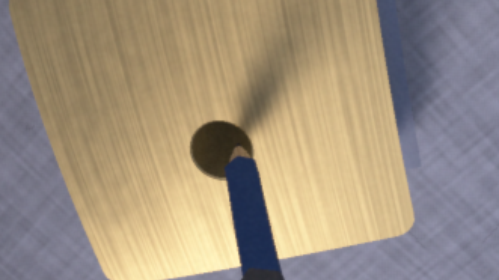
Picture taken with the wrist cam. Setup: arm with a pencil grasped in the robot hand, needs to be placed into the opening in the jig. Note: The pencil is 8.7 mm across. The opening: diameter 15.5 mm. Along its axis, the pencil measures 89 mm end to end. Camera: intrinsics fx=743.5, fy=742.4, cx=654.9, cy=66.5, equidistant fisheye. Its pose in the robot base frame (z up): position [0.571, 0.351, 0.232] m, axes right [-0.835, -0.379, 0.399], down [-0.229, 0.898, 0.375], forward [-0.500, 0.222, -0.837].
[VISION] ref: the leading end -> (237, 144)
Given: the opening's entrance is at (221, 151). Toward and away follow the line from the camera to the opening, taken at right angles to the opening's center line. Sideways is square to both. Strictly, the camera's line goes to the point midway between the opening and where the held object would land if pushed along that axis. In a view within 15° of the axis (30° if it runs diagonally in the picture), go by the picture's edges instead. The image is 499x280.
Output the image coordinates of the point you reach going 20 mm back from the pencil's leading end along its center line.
(246, 195)
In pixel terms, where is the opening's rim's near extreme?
(227, 123)
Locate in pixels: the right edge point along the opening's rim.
(251, 158)
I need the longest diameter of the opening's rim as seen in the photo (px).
62
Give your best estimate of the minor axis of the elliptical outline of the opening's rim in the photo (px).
55
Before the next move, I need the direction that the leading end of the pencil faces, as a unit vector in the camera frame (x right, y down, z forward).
[-0.53, -0.47, 0.71]
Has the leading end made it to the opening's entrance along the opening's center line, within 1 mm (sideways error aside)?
yes
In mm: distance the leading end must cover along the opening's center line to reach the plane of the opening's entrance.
0 mm
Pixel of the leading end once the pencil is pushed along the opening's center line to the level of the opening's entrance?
(238, 144)
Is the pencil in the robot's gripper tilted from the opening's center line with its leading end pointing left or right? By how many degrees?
11 degrees left
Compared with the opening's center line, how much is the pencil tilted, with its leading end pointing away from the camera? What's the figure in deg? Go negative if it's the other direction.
-3
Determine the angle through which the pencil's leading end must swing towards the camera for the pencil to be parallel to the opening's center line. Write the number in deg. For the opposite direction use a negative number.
-3
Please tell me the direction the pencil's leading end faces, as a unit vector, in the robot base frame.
[0.20, -0.06, -0.98]
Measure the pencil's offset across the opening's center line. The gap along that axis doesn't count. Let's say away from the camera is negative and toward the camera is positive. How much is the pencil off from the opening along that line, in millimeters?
+3 mm
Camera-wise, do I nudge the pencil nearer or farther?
farther
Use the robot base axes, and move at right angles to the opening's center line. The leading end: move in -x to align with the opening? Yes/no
no
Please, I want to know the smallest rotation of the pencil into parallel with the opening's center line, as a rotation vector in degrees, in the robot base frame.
[4, 11, 0]
